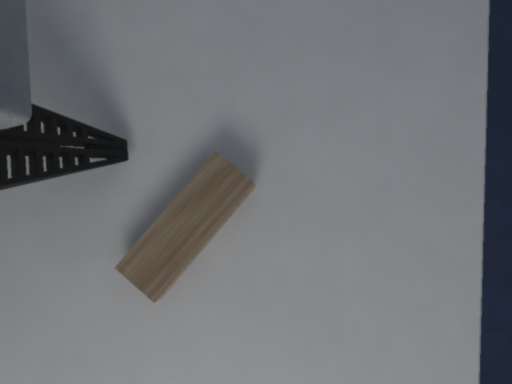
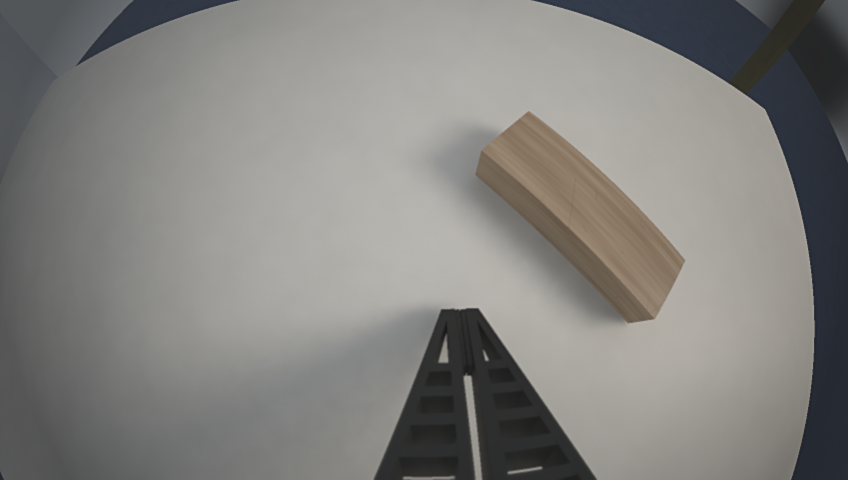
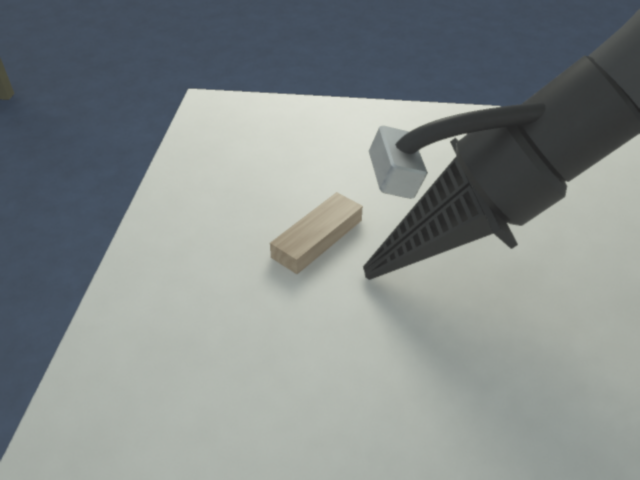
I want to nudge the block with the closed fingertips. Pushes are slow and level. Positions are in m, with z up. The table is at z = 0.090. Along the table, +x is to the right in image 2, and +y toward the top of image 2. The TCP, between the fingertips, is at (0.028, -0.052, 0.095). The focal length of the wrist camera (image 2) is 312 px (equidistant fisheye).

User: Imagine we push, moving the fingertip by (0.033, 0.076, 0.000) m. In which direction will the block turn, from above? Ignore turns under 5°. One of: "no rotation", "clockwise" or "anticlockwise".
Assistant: clockwise
